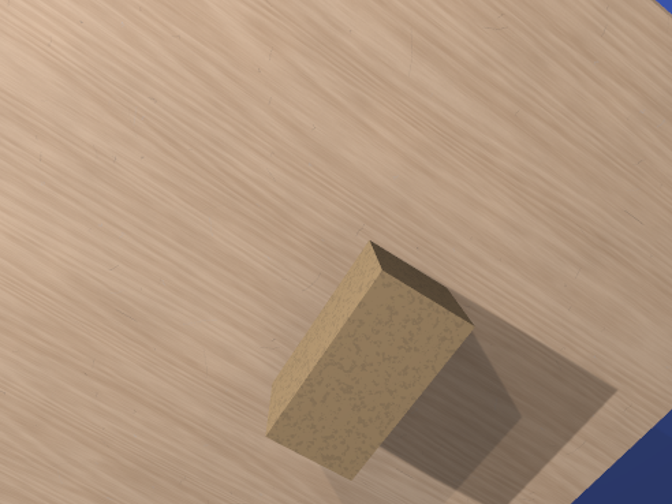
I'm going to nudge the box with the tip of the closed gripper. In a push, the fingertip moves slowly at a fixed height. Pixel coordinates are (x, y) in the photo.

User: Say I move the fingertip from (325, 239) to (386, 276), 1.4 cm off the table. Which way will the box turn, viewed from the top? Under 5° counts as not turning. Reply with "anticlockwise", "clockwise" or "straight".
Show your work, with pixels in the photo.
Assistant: In the photo, it goes mostly right.
The center of mass is at (360, 358). Projected to the push's height, it's at (358, 348).
The push's line passes above the center of mass.
Pushing right, above the center of mass, turns it clockwise.
Answer: clockwise
